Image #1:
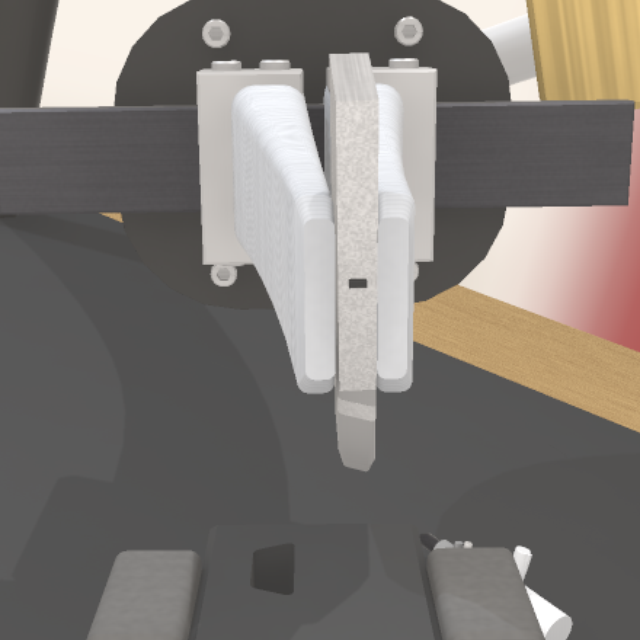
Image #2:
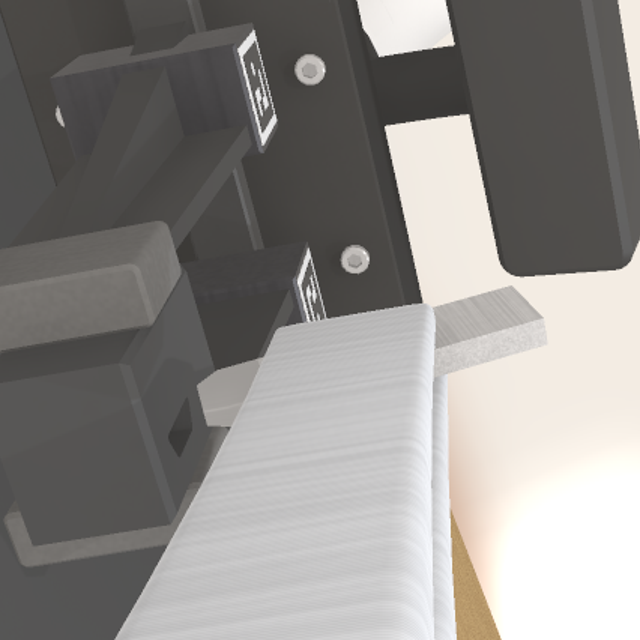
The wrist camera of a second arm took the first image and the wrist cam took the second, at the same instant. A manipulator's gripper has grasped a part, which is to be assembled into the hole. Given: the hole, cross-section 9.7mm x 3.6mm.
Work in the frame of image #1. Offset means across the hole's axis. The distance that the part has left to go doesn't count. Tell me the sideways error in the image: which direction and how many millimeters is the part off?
Right, 7.2 mm
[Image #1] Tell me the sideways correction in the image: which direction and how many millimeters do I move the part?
Left, 7.2 mm
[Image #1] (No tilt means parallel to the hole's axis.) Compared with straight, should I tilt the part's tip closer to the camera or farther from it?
Closer to the camera.
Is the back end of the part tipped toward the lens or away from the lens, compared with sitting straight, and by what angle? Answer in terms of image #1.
Toward the lens, 18°
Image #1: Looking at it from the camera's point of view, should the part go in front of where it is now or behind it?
front
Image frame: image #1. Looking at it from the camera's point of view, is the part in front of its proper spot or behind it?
behind
